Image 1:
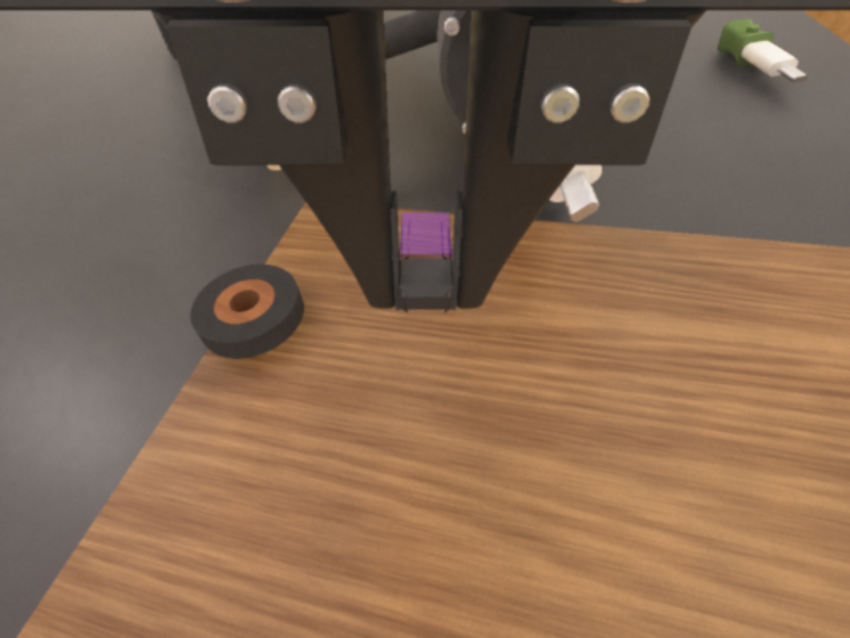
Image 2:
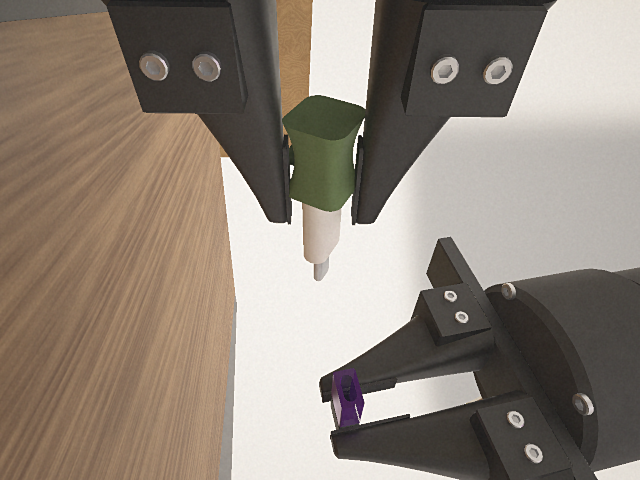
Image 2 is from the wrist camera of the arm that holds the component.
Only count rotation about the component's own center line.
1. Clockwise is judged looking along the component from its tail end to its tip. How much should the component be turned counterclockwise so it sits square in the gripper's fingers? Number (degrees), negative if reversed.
28.1

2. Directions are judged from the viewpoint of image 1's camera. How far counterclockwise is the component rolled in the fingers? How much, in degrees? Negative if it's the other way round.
28.1

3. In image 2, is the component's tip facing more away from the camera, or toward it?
away
